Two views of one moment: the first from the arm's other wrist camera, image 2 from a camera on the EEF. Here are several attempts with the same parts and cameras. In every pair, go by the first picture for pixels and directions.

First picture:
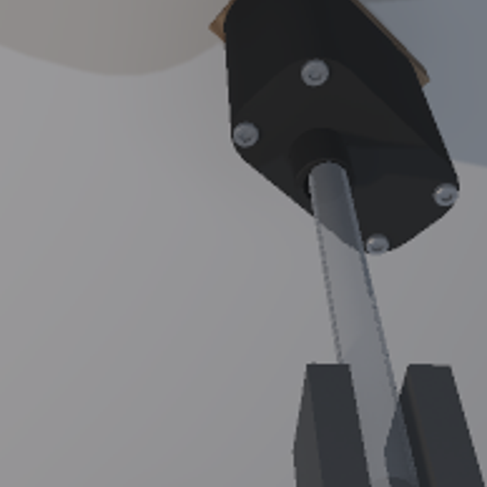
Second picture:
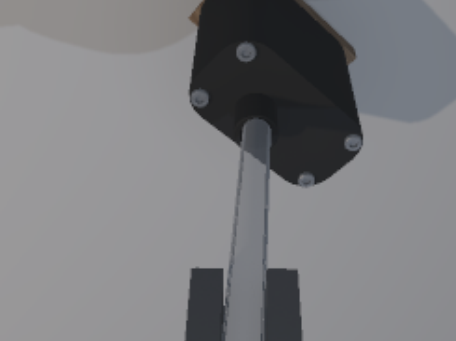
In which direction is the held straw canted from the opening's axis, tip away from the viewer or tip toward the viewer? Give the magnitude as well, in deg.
Away, 7°
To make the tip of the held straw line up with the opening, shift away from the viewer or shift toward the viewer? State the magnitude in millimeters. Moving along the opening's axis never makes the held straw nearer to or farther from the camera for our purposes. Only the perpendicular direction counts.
Away, 2.2 mm
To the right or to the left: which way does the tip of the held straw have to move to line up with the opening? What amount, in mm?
Left, 0.8 mm
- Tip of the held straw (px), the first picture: [327, 179]

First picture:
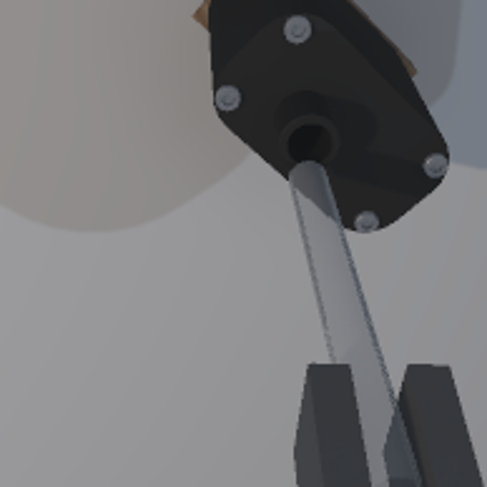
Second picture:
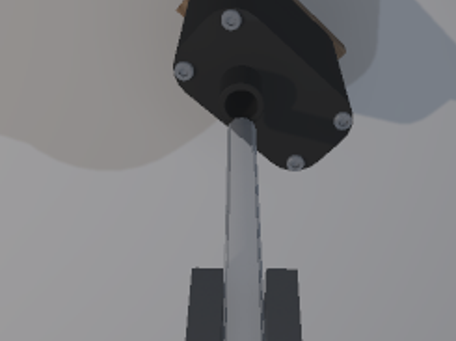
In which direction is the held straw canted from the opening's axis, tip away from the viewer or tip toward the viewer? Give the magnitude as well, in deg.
0°
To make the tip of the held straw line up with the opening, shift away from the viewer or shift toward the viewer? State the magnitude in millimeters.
Toward, 7.5 mm
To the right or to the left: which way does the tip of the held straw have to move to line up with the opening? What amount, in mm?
Right, 2.3 mm
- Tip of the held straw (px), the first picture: [307, 178]

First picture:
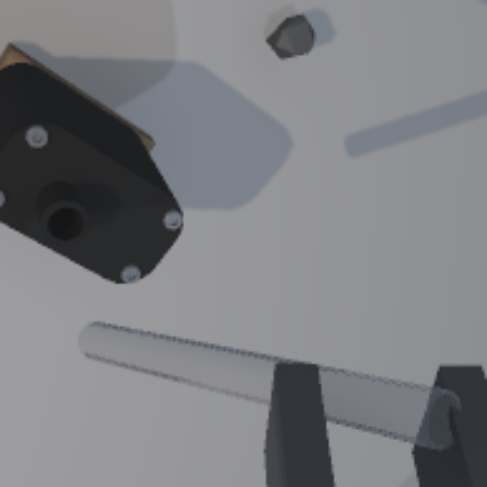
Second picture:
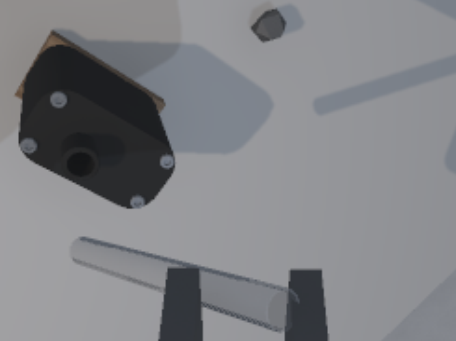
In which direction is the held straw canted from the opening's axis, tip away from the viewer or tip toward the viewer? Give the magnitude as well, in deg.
Away, 17°
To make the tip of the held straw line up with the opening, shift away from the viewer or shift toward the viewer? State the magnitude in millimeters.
Toward, 1.0 mm
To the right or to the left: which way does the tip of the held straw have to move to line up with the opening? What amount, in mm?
Right, 1.8 mm
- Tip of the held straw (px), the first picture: [94, 340]

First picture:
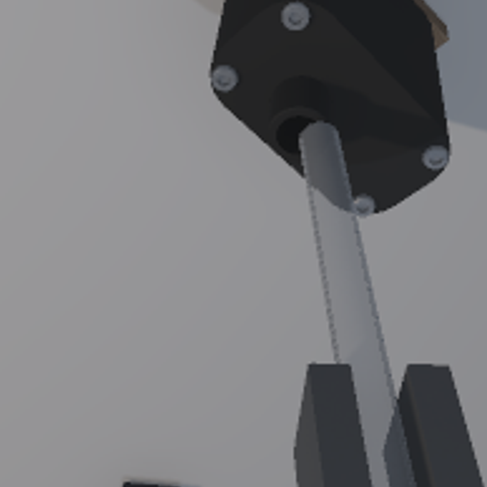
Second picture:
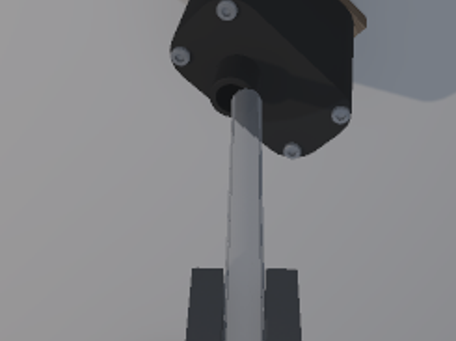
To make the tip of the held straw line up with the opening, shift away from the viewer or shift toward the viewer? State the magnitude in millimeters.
Toward, 0.3 mm
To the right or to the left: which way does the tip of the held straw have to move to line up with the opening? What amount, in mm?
Left, 4.3 mm
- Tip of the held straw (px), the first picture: [318, 139]
